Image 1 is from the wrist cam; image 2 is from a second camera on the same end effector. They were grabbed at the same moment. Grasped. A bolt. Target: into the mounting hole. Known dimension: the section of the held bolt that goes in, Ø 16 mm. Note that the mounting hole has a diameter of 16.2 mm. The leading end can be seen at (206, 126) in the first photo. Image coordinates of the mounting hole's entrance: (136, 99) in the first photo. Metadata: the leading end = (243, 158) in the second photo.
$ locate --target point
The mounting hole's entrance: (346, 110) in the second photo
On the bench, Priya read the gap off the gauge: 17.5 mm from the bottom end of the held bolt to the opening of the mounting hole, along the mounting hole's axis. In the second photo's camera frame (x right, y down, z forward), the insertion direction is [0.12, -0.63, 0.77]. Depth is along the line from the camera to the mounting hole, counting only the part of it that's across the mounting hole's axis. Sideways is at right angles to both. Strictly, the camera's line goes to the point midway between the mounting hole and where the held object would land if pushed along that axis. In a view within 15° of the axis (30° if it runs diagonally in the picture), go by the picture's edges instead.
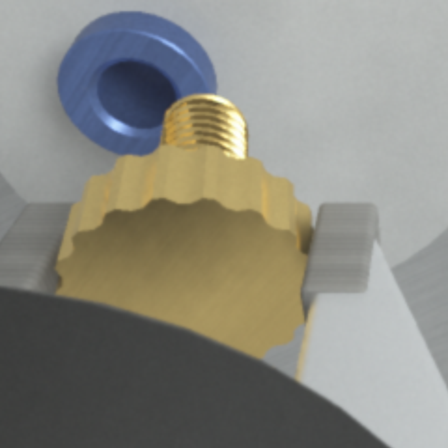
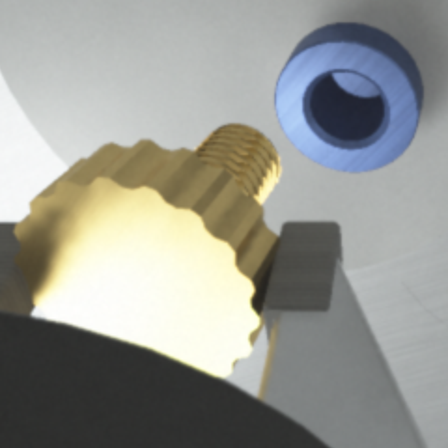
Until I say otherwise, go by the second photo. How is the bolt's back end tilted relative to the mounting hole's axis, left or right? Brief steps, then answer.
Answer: Leading end at (243, 158)
30 mm back along its center line: (177, 239)
If it were straight, that would be at (192, 252)
The difference has a component of 18.1 px left
At about 6.24 px/mm, that's 18.1 / 6.24 = 2.9 mm
Its back end leans asin(2.9 / 30) = 6° that way, so its leading end points right
=> Left

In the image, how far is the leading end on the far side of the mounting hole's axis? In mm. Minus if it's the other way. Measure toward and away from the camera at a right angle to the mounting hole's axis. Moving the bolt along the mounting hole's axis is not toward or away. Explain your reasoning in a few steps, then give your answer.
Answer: The second photo: leading end at (243, 158), mounting hole at (346, 110)
The first photo: leading end at (206, 126), mounting hole at (136, 99)
Let g be the gap along the axis, d the offset away from the second photo's camera, and s the offset to the right in the second photo
s ≈ -14.6 mm
In the second photo it looks 16.2 mm out along the axis: 0.5 g + 0.86 d + 0.08 s = 16.2
In the first photo it looks -0.6 mm out along the axis: 0.52 g - 0.85 d + 0.09 s = -0.6
Solving: g = 17.6 mm, d = 9.9 mm
=> 9.9

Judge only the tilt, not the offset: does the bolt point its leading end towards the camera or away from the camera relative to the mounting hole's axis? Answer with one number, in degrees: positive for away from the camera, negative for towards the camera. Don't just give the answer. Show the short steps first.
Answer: If it were straight, the bolt would be seen about 37° from end-on
It's seen about 35° from end-on
Its back end leans 37 - 35 = 2° towards the camera, so its leading end points away from the camera
=> 2

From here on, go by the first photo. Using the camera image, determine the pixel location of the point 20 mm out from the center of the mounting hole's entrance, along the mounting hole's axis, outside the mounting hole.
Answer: (114, 149)

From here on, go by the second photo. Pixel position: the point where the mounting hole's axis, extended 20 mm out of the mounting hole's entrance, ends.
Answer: (327, 160)

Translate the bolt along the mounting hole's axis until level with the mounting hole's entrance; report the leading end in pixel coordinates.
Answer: (266, 116)

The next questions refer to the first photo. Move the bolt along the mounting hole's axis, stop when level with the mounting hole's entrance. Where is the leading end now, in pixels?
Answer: (217, 84)

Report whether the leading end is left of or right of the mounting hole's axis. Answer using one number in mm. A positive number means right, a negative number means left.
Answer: 14.3

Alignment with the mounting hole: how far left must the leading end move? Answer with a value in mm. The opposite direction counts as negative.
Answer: 14.3

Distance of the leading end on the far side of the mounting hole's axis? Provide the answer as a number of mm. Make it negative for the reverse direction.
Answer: -10.3

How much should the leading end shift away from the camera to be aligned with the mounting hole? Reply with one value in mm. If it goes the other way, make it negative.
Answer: 10.3
